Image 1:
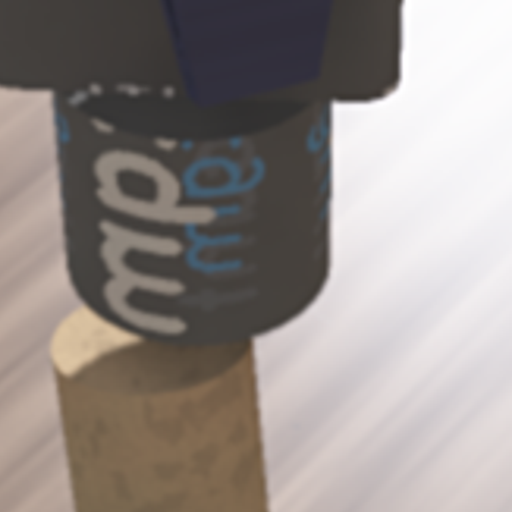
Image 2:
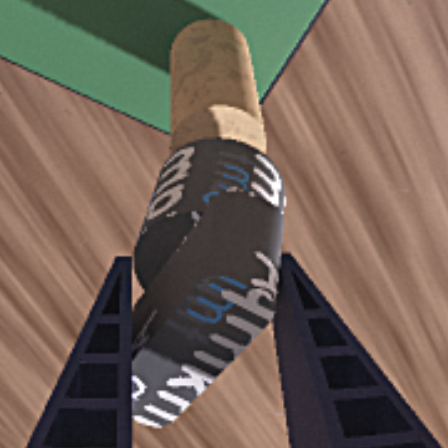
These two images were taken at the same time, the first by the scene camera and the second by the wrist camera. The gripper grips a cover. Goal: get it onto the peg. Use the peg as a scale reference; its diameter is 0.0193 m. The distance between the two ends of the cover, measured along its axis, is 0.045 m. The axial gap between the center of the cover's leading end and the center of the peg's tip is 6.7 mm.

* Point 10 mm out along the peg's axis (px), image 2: (220, 176)
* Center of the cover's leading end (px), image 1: (199, 260)
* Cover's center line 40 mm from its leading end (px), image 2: (188, 336)
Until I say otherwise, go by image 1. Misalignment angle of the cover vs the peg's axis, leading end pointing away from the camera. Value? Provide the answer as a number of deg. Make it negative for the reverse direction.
9
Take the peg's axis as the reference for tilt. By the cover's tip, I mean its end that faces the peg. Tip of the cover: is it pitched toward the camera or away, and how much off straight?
Away, 9°
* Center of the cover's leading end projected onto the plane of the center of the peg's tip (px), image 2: (219, 171)
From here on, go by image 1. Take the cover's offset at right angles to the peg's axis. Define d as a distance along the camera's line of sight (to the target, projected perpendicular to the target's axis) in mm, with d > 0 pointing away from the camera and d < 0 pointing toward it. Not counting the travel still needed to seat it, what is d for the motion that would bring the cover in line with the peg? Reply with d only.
-2
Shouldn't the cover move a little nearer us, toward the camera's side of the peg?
Yes
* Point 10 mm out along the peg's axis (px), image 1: (141, 249)
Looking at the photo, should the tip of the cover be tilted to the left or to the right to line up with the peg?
To the right.
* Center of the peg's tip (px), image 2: (218, 147)
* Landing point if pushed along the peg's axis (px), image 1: (206, 320)
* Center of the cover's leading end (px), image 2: (221, 191)
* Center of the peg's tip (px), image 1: (152, 339)
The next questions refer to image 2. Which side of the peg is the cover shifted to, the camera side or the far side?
The far side, 6 mm.
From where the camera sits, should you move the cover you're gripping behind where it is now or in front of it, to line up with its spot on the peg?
In front
